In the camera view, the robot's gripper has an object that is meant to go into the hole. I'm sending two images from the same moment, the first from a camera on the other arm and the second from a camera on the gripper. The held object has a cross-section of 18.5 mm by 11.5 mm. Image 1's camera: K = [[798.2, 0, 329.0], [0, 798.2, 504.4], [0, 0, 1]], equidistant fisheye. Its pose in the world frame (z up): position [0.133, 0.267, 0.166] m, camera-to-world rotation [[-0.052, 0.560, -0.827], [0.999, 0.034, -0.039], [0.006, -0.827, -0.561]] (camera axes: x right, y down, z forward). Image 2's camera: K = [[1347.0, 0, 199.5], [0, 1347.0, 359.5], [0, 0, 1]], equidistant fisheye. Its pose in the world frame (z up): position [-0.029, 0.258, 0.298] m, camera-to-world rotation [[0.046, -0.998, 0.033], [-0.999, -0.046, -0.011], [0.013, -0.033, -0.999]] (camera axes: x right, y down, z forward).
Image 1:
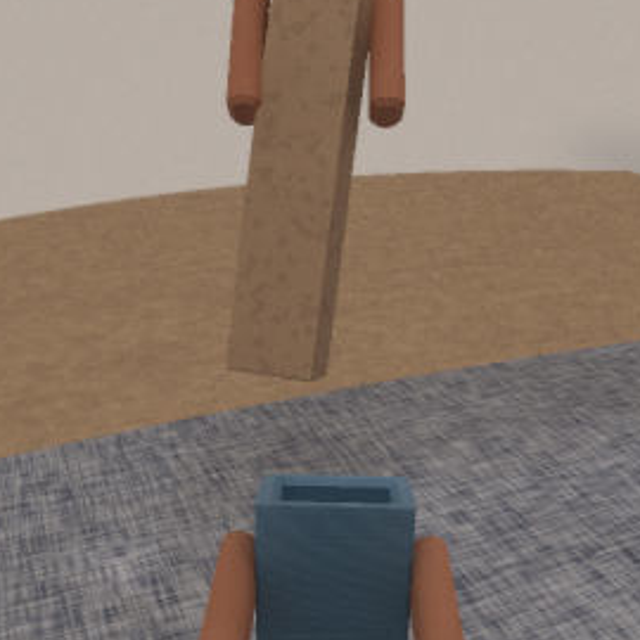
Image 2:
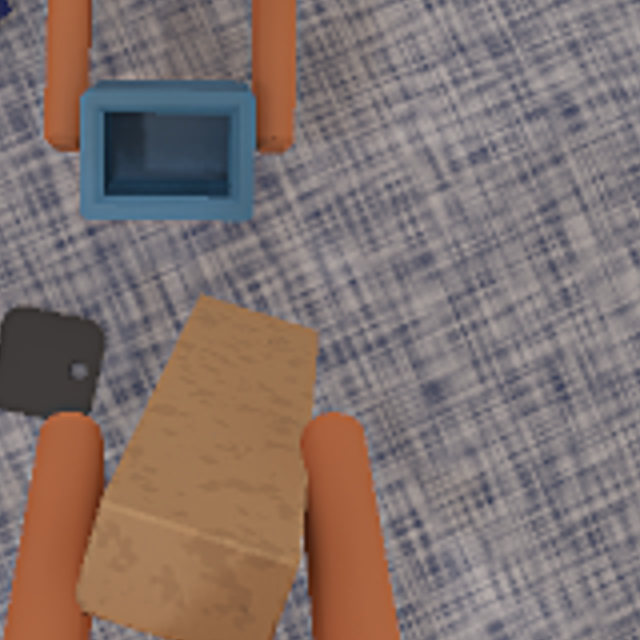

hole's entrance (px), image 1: (335, 489)
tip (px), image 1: (276, 372)
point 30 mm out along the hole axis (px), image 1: (339, 324)
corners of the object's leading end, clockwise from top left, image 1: (228, 369), (247, 364), (323, 376), (308, 381)
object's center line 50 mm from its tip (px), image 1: (305, 137)
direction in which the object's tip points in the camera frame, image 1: [-0.12, 0.95, 0.29]
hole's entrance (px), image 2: (167, 155)
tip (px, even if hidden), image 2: (248, 347)
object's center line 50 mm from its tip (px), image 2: (219, 455)
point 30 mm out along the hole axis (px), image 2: (161, 180)
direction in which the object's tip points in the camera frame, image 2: [0.10, -0.26, 0.96]
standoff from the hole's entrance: 17.6 mm
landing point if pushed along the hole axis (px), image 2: (245, 319)
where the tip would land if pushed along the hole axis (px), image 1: (276, 454)
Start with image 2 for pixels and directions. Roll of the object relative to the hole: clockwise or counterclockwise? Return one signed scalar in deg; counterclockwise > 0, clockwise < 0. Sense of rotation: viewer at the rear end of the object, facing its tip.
-16
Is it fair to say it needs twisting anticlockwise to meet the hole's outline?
Yes
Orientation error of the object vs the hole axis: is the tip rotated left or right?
right
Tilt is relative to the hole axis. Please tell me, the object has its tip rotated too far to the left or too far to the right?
Too far to the right.
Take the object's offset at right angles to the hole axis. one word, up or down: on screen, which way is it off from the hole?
down
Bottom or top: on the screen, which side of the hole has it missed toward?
bottom
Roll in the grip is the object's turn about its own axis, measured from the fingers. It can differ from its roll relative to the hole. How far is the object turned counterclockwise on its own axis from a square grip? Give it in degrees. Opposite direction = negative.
-16
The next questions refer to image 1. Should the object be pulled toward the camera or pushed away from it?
pulled
